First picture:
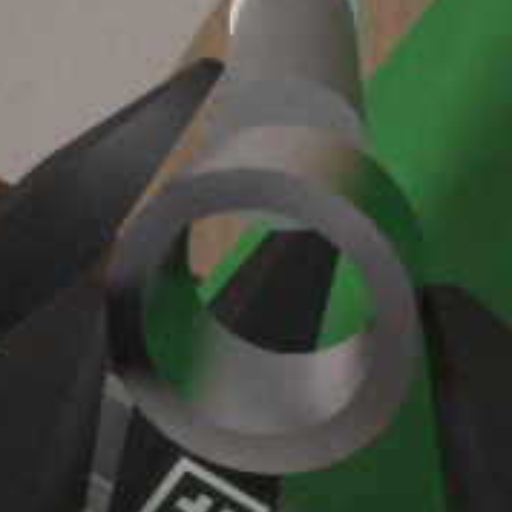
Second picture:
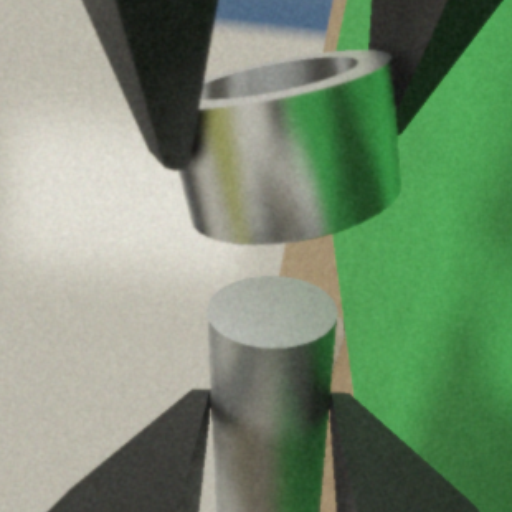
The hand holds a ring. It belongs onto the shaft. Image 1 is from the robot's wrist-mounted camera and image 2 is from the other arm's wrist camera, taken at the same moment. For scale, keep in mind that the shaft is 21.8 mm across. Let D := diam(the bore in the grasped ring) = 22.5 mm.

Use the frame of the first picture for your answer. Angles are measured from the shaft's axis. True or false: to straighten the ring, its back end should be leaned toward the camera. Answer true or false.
false
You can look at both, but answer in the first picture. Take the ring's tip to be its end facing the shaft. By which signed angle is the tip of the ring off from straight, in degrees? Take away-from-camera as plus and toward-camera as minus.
+7.7°
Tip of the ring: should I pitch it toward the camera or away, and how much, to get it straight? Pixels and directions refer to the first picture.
Toward, 7.7°
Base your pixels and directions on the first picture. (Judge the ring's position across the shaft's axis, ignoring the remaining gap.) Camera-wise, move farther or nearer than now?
Nearer
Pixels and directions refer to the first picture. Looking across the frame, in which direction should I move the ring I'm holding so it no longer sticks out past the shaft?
To the left.
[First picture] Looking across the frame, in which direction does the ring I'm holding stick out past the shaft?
To the right.
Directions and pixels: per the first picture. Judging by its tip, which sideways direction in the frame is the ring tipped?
Right
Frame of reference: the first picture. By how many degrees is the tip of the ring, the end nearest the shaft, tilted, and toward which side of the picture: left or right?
8.3° to the right
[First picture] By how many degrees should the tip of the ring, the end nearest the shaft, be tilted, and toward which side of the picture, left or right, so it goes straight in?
8.3° to the left
